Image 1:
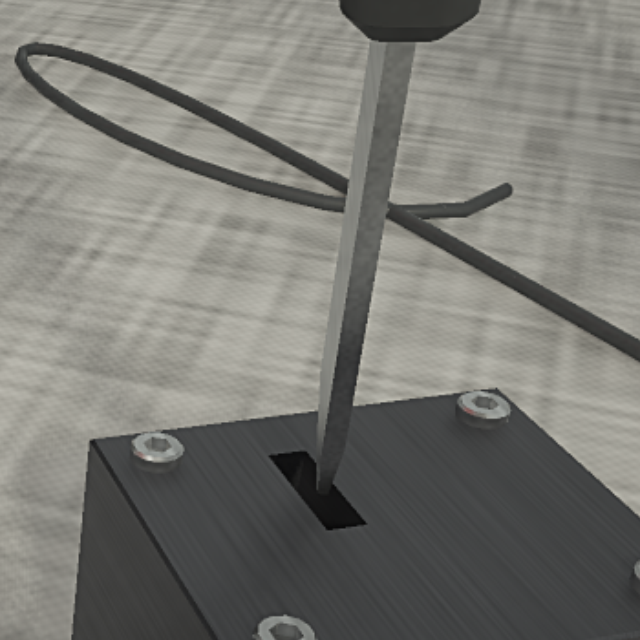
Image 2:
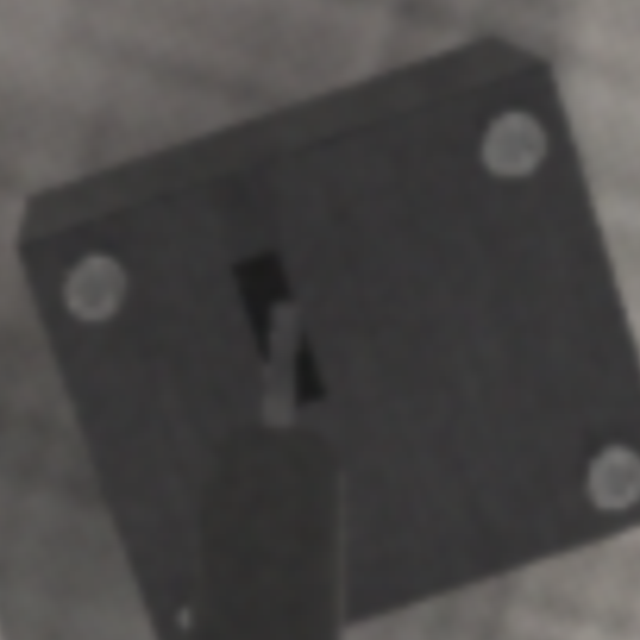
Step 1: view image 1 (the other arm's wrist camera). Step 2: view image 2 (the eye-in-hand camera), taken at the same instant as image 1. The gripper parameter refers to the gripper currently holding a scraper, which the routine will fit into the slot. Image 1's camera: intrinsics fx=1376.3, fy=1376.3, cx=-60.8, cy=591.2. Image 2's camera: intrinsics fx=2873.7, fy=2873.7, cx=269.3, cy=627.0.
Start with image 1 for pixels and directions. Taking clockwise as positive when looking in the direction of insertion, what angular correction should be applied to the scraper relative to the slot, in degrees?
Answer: -24°
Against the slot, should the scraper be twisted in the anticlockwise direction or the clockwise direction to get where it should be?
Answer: anticlockwise
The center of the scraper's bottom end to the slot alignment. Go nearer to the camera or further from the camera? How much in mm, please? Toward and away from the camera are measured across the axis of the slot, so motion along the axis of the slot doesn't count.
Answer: 0 mm
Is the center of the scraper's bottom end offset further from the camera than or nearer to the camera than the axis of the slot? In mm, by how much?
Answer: 0 mm
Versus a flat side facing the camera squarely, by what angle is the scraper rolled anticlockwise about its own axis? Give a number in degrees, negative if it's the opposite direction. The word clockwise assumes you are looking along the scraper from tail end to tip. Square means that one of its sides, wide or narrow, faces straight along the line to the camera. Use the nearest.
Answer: 7
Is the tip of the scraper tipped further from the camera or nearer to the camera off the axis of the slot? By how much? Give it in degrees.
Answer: Further, 9 deg
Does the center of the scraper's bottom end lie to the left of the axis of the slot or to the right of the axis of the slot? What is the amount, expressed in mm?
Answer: 0 mm
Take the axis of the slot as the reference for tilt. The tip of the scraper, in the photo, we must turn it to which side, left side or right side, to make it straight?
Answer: left
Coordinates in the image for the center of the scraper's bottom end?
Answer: (322, 472)
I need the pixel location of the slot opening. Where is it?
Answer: (316, 488)
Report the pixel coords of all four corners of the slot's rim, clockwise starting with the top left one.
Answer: (267, 455), (305, 450), (367, 524), (327, 530)
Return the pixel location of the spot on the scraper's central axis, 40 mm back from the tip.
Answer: (382, 98)
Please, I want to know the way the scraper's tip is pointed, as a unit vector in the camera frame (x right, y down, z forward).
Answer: [0.08, 0.69, 0.72]
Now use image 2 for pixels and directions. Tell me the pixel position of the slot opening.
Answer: (278, 331)
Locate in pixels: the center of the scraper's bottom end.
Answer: (281, 340)
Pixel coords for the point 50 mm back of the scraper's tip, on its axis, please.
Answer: (267, 554)
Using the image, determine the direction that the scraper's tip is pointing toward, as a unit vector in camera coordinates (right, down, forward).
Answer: [0.02, -0.40, 0.92]
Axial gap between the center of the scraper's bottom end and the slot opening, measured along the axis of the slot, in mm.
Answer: 2 mm
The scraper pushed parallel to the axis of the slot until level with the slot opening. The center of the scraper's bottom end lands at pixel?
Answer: (280, 336)
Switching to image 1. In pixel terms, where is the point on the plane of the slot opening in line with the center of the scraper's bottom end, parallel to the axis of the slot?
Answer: (317, 491)
